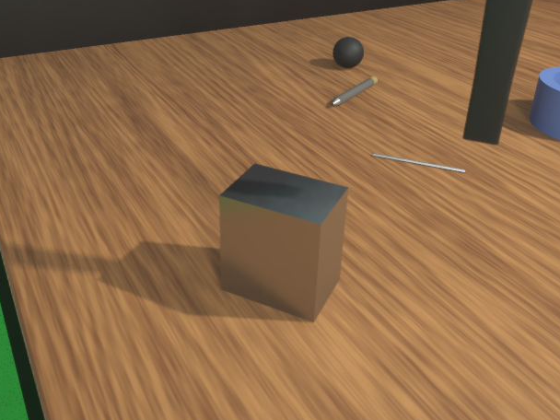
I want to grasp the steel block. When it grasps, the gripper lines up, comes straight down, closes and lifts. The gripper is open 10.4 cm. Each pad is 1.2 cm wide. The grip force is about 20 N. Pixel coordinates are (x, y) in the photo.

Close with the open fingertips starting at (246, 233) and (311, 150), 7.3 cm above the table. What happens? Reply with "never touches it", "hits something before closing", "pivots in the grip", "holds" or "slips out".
never touches it
